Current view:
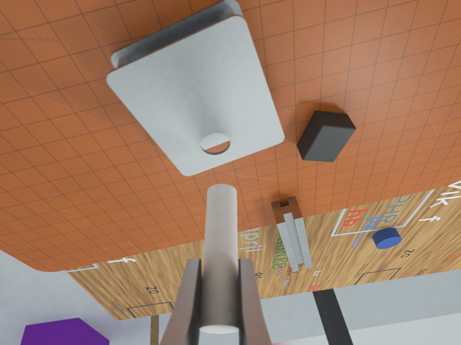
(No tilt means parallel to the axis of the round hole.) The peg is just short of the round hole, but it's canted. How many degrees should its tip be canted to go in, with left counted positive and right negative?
+8°

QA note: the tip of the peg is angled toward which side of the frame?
Right

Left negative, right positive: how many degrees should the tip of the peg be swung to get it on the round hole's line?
-8°

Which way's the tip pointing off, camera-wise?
Toward the camera.

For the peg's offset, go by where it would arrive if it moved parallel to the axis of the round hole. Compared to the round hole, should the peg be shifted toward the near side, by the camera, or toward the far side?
Toward the near side, 13 mm.

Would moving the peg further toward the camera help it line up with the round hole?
Yes

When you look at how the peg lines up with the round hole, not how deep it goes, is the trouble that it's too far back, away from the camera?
Yes
